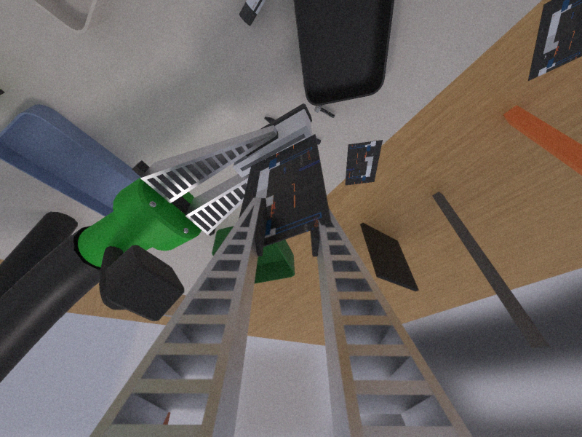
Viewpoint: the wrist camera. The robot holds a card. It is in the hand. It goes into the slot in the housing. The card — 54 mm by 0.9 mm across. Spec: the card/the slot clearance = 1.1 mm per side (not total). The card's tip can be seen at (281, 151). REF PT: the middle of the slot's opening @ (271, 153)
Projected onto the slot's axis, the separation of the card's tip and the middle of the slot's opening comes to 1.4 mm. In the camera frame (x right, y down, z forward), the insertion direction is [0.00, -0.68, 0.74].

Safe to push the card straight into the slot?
No. Shift the card 7.5 mm left and 3.7 mm away from the camera. Then guide it straight in.
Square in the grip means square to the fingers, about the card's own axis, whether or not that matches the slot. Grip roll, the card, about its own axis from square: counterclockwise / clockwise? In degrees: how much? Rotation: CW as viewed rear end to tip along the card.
Counterclockwise, 28°
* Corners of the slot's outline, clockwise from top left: (240, 168), (303, 133), (305, 137), (242, 171)
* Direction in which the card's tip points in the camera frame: [0.00, -0.70, 0.71]
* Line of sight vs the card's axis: 28°
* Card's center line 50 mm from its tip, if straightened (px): (278, 191)
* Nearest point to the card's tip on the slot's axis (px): (271, 154)
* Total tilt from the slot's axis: 2°
